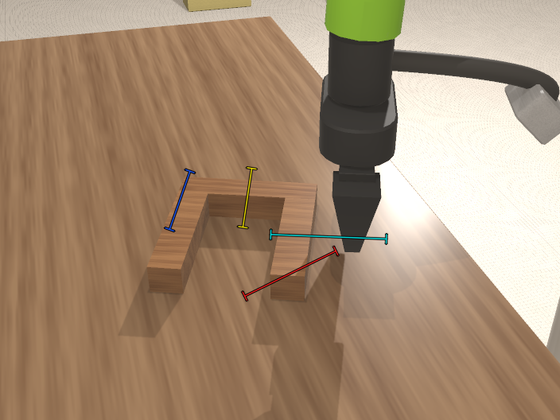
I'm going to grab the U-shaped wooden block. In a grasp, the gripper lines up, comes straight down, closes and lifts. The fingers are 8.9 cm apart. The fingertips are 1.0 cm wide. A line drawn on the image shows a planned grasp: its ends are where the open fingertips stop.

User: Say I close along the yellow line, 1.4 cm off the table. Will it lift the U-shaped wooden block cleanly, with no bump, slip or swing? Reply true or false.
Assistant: true
